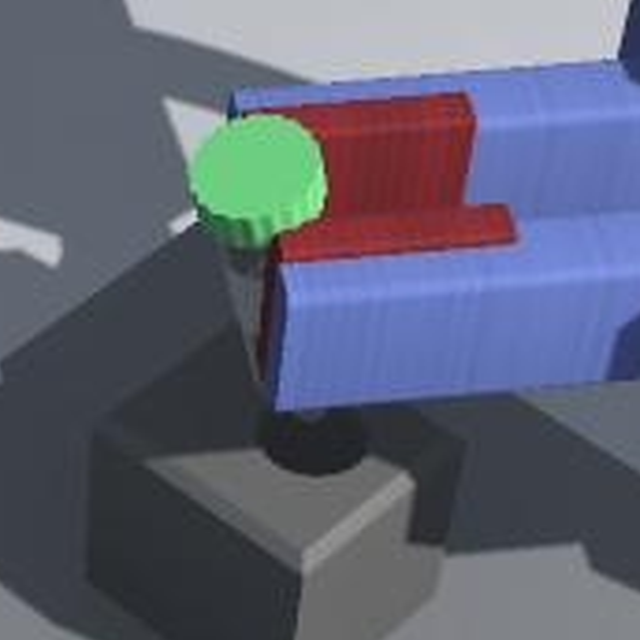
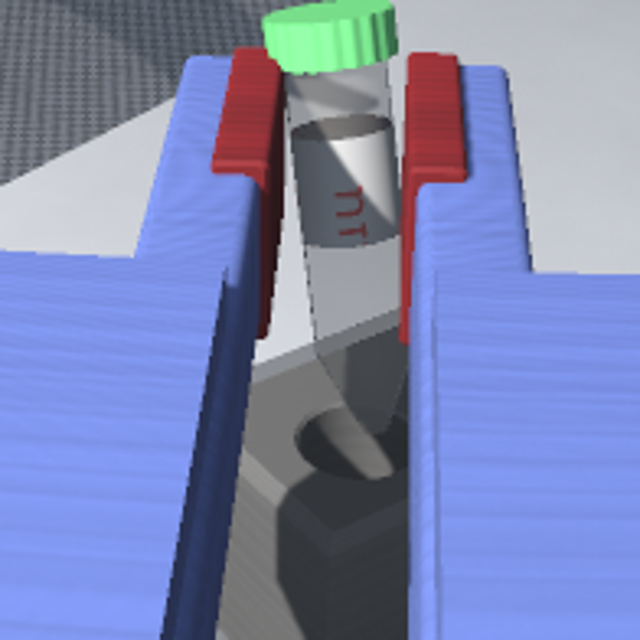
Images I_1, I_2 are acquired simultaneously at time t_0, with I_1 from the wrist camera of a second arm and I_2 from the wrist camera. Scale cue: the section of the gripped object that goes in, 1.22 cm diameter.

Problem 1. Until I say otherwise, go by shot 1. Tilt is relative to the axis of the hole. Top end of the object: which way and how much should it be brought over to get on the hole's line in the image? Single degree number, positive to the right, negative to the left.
11°

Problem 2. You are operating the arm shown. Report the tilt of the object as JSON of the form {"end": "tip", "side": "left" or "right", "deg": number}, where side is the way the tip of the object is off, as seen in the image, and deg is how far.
{"end": "tip", "side": "right", "deg": 11}

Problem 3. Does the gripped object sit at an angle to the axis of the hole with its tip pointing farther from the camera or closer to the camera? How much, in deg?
12 degrees farther

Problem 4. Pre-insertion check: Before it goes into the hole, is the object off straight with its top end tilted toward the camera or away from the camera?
Its top end is tilted 12° toward the camera.

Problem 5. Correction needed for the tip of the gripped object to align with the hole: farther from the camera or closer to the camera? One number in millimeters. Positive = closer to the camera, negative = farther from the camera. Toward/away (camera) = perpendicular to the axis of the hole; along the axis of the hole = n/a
2
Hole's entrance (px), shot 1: (313, 432)
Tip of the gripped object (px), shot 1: (312, 412)
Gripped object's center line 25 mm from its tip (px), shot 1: (286, 303)
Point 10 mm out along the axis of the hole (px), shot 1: (320, 378)
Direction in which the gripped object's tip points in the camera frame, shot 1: [0.25, 0.46, 0.85]
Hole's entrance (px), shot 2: (358, 438)
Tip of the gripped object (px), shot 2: (374, 429)
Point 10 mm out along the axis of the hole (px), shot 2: (361, 374)
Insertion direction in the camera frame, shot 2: [0.01, 0.91, 0.41]
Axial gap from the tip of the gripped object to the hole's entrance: 2 mm
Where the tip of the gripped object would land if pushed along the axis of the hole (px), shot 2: (374, 440)
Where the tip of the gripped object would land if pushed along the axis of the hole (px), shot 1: (311, 421)

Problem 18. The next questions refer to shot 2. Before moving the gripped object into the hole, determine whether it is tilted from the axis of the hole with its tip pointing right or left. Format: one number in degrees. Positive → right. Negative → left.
8

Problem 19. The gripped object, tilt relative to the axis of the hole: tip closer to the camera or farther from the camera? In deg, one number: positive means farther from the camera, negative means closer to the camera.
-15

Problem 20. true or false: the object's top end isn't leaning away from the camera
false
